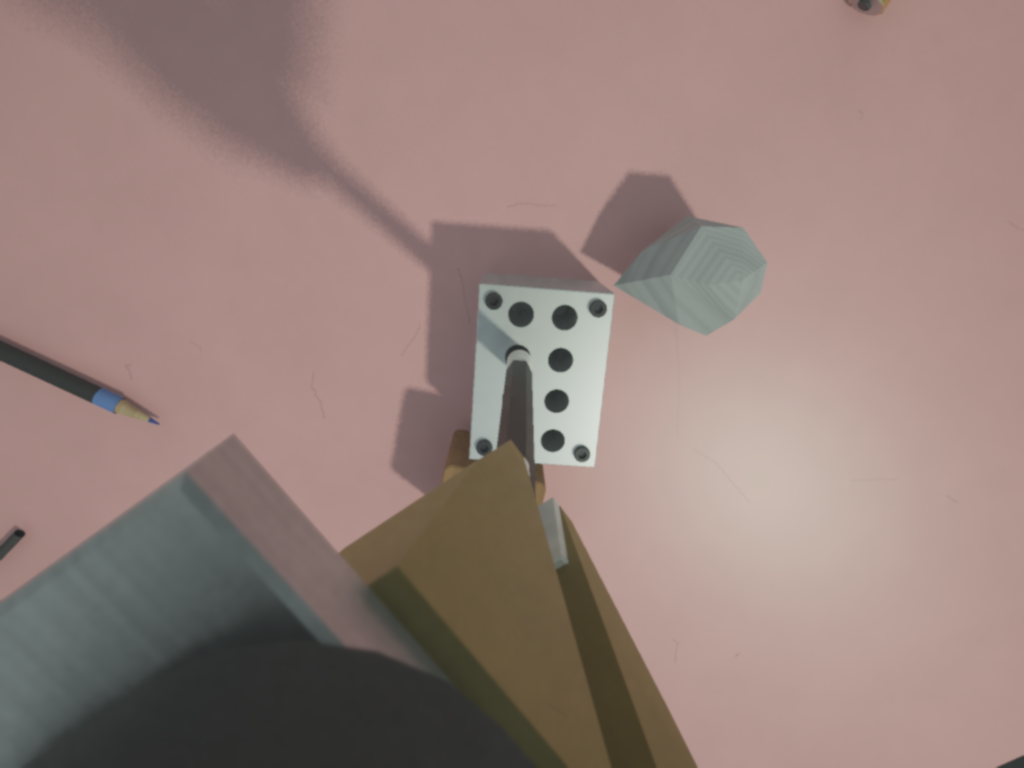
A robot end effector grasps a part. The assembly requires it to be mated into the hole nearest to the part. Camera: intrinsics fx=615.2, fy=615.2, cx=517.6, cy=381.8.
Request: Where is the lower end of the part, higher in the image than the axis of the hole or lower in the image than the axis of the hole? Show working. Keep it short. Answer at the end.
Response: Leading end at [519, 361], hole at [517, 357]
Gap along the axis ≈ 0.3 mm
Pushed straight in, it lands at [519, 361]
Its miss has a component of 4.0 px toward the bottom of the picture
Scale that way ≈ 2.7 px/mm
Offset = 4.0 / 2.7 = 1.5 mm
So: lower
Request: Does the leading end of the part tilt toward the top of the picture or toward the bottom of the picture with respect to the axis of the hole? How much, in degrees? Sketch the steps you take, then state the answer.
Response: Leading end at [519, 361]
50 mm back along its center line: [517, 405]
If it were straight, that would be at [521, 402]
The difference has a component of 3.3 px toward the bottom of the picture
At about 3.38 px/mm, that's 3.3 / 3.38 = 1.0 mm
Its tail end leans asin(1.0 / 50) = 1° that way, so its leading end points toward the top of the picture
So: 1° up
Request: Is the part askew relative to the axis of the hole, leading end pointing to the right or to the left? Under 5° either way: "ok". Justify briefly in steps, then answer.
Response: Leading end at [519, 361]
50 mm back along its center line: [517, 405]
If it were straight, that would be at [521, 402]
The difference has a component of 4.4 px to the left
At about 3.53 px/mm, that's 4.4 / 3.53 = 1.2 mm
Its tail end leans asin(1.2 / 50) = 1° that way, so its leading end points to the right
So: ok
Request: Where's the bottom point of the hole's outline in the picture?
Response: [517, 369]
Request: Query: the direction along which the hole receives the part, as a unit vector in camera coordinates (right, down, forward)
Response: [-0.01, -0.26, 0.96]
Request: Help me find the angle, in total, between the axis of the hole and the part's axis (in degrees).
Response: 2
